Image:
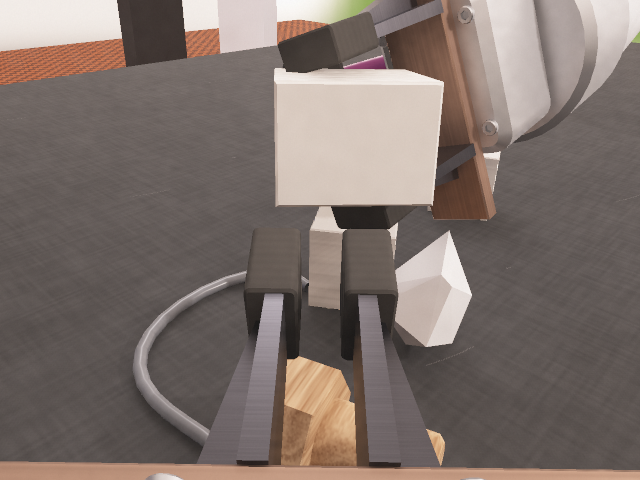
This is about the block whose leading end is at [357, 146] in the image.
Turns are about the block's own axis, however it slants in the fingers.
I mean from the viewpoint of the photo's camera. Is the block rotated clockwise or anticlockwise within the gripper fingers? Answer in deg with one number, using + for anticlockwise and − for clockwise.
-19

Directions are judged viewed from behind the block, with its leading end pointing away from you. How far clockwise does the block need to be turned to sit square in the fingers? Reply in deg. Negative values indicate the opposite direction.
19

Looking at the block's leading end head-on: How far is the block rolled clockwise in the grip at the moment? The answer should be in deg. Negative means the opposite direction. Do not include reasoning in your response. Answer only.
19
